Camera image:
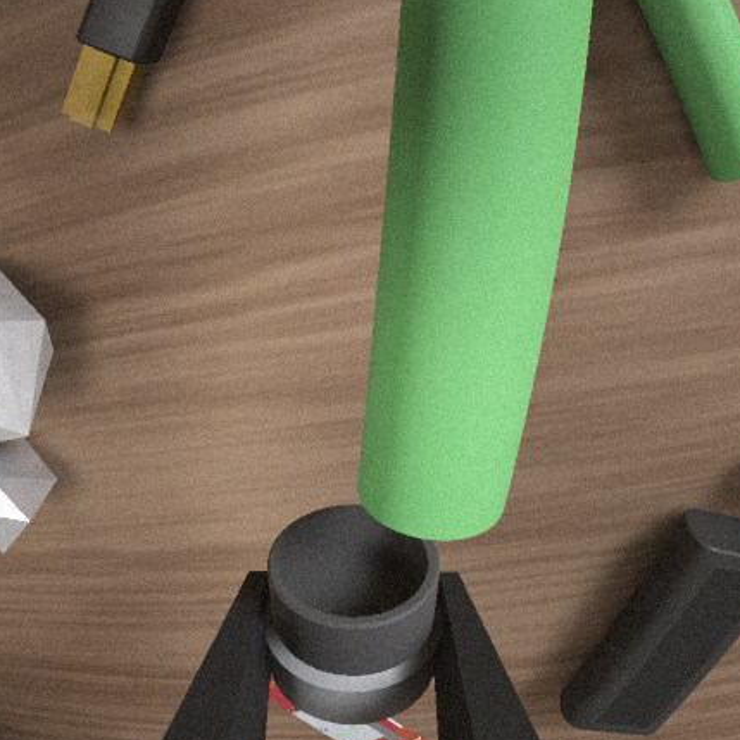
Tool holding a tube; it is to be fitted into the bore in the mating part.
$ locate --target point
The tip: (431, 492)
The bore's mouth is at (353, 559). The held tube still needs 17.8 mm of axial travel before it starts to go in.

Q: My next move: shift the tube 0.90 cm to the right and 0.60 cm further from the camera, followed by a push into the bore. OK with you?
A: No. That move goes the wrong way. Tilt the tube's tail end 4° to the left and 5° nearer to the camera, pivoting on its tip. Shift the tube 0.90 cm to the left and 0.60 cm further from the camera. Then slide it straight in.
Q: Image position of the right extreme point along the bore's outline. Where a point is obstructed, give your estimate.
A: (428, 562)
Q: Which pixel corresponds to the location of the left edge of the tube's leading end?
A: (357, 484)
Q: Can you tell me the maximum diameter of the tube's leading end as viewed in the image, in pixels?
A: 148 px
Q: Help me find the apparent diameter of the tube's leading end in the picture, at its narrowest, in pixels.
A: 86 px
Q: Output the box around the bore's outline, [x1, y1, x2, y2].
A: [278, 509, 428, 616]
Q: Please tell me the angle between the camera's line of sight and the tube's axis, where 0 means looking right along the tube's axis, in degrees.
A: 54°
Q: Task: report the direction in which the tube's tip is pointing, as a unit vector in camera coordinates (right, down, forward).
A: [-0.07, 0.90, 0.43]
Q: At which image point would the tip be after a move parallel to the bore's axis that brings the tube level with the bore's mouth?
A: (420, 596)
